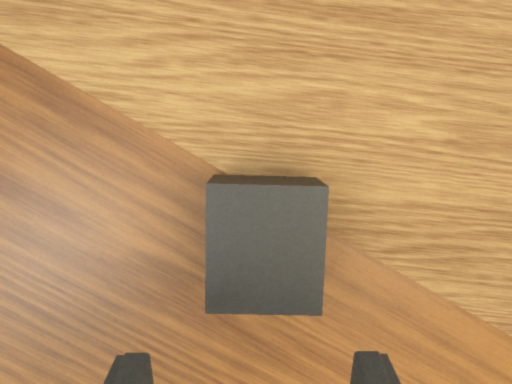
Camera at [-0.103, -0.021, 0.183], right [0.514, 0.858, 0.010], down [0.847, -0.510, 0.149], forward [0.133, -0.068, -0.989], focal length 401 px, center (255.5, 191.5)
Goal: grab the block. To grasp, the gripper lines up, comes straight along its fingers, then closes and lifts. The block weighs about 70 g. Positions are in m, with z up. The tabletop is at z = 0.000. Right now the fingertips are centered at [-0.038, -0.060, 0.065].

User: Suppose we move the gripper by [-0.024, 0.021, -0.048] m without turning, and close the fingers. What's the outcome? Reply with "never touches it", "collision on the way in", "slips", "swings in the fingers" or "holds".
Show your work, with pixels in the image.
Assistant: Open fingertips: [191, 237] and [339, 236]
Their height above the table: 0.017 m
Way in: clear.
The fingers overlap it by 0.018 m from their tips.
Width at the pads: 0.046 m
Once gripped, the pads press on it head-on.
Weight: about 70 g
Center of mass: [264, 240]
The pads can hold that.
Answer: holds

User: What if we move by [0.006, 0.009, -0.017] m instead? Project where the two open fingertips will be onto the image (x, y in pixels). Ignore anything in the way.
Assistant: [194, 344] and [368, 343]

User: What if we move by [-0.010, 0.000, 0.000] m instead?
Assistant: [134, 346] and [334, 345]
